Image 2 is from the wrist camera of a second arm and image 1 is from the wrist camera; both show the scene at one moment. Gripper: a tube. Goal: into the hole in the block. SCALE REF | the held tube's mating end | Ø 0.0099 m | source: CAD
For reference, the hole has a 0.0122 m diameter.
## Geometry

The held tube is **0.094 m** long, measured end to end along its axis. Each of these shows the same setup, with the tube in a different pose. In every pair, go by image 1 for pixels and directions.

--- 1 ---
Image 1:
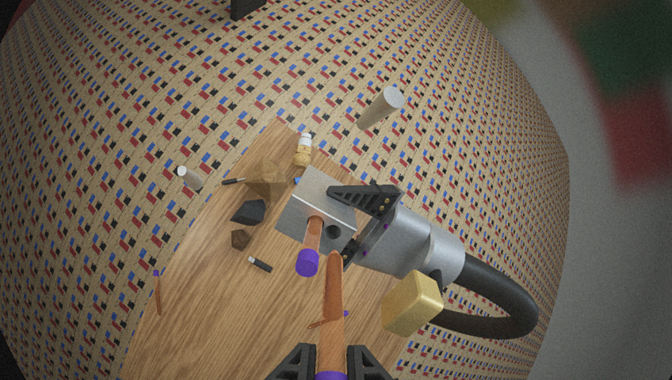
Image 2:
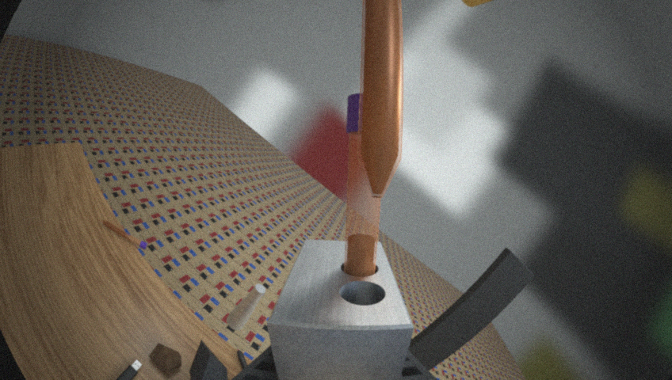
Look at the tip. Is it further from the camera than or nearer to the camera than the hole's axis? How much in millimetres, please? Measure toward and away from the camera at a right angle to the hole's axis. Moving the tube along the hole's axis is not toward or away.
1.0 mm nearer
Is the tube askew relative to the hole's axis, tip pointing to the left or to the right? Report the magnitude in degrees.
0.0°
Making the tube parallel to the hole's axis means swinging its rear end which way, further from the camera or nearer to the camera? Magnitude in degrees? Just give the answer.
0.0°
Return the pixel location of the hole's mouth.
(332, 232)
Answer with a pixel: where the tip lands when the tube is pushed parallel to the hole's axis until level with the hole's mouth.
(335, 231)
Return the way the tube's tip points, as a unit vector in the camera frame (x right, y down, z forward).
[-0.03, -0.32, 0.95]

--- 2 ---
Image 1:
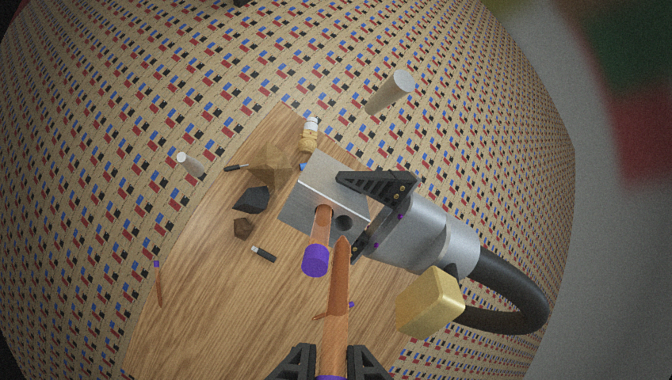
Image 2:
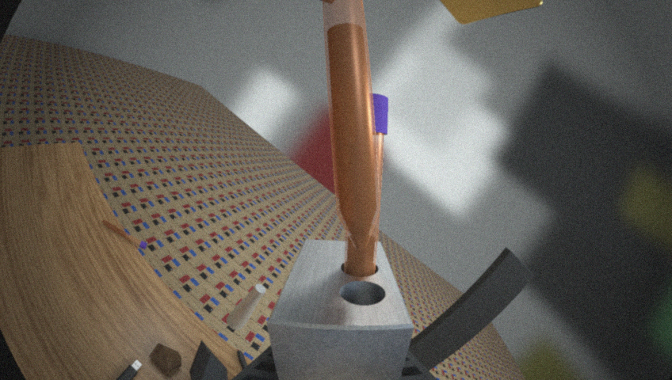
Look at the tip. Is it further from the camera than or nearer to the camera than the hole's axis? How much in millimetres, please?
1.5 mm further
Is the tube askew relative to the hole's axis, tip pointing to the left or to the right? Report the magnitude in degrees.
2.1° right
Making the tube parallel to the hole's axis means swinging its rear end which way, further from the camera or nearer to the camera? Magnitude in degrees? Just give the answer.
6.2° nearer
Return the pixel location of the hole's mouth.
(343, 223)
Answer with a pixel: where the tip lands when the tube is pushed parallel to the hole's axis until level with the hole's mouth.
(343, 225)
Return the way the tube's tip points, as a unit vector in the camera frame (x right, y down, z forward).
[0.04, -0.47, 0.88]

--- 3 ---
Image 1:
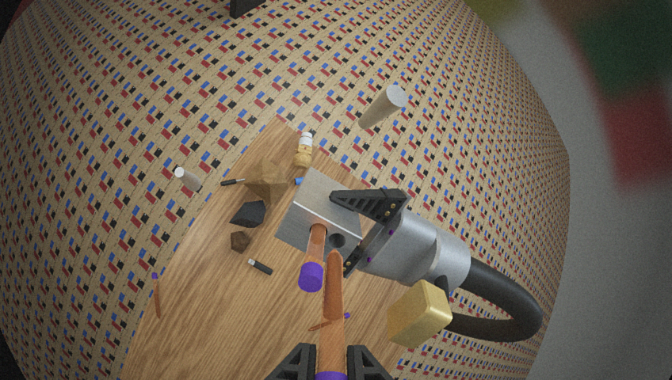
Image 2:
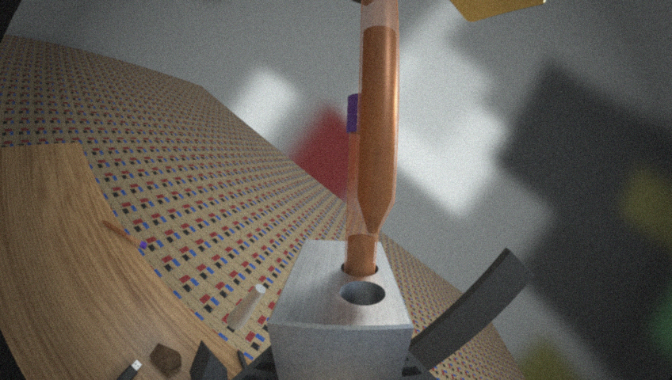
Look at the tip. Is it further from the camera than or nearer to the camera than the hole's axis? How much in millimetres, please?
2.5 mm nearer
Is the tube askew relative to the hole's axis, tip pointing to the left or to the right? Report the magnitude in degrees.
0.0°
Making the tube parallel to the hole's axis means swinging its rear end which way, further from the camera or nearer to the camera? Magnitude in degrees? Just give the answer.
0.0°
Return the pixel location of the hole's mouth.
(336, 240)
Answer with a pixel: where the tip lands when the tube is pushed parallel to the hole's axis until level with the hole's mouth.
(335, 237)
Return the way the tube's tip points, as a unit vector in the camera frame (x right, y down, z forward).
[-0.03, -0.33, 0.94]

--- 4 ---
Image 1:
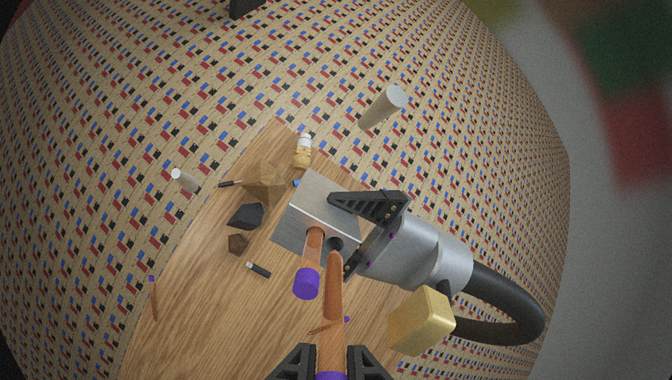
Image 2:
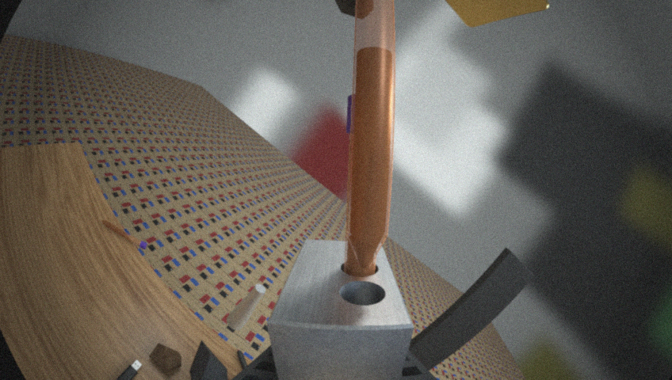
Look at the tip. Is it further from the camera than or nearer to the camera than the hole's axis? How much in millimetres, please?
0.0 mm
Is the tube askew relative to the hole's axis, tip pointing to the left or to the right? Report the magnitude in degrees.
0.0°
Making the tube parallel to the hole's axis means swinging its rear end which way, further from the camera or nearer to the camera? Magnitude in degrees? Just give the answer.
0.0°
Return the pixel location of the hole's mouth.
(334, 244)
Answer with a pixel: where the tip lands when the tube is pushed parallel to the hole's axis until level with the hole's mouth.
(334, 244)
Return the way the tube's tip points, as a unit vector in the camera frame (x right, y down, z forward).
[-0.03, -0.32, 0.95]

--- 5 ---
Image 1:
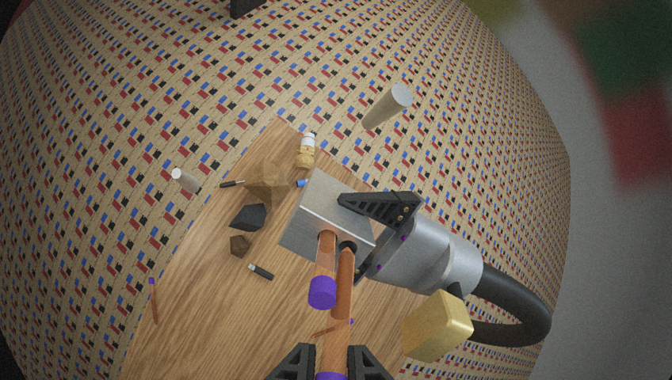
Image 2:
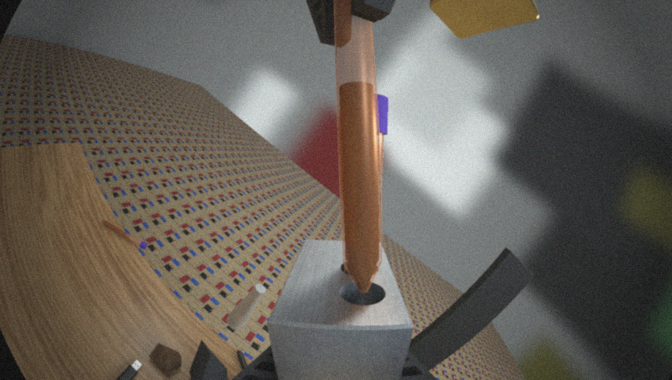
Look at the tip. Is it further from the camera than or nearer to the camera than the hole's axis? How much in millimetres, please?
0.2 mm nearer
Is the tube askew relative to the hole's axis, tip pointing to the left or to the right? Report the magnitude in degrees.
5.4° right
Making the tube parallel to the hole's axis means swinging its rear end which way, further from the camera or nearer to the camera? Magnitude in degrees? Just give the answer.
1.7° nearer
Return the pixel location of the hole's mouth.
(347, 248)
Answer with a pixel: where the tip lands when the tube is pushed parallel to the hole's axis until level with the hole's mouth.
(347, 248)
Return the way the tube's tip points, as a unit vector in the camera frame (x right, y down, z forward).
[0.06, -0.35, 0.94]
